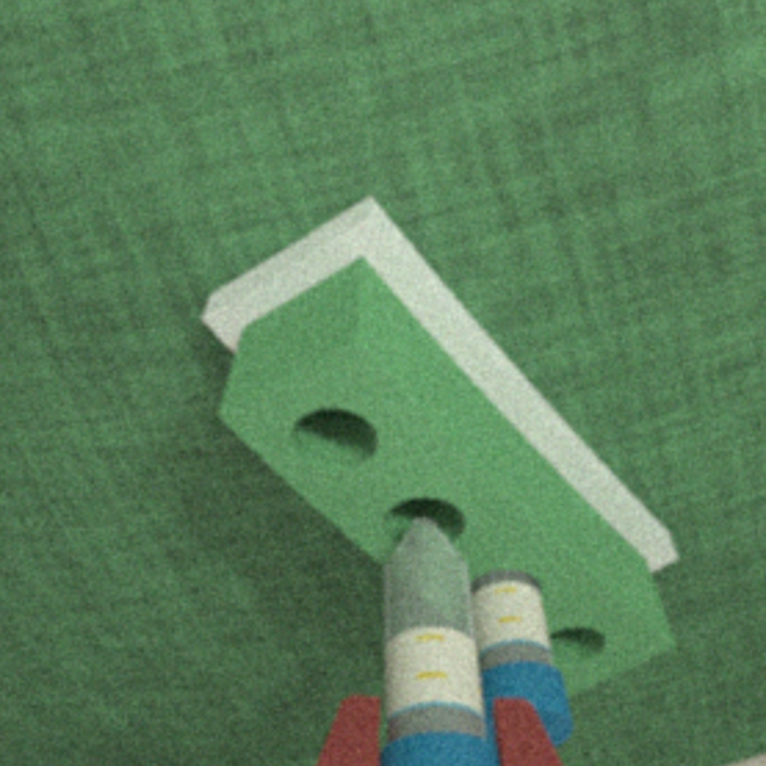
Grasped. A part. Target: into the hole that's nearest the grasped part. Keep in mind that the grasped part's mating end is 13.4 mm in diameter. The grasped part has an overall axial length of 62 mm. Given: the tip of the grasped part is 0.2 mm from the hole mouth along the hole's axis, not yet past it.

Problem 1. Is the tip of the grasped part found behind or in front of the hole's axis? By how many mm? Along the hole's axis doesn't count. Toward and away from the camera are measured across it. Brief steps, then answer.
Tip at (423, 523), hole at (424, 524)
Gap along the axis ≈ 0.2 mm
Pushed straight in, it lands at (423, 523)
Its miss has a component of 1.4 px toward the viewer
Scale that way ≈ 3.73 px/mm
Offset = 1.4 / 3.73 = 0.4 mm
So: in front, 0.4 mm
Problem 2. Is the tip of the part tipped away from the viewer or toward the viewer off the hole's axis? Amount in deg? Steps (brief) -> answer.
If it were straight, the part would be seen about 45° from end-on
It's seen about 45° from end-on
Its rear end leans 45 - 45 = 0°
So: 0°
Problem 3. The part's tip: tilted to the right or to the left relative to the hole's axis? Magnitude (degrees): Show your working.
Tip at (423, 523)
50 mm back along its center line: (437, 754)
If it were straight, that would be at (435, 754)
The difference has a component of 1.6 px to the right
At about 7.44 px/mm, that's 1.6 / 7.44 = 0.2 mm
Its rear end leans asin(0.2 / 50) = 0° that way
So: 0°
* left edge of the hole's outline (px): (383, 525)
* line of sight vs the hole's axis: 45°
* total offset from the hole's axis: 0.4 mm
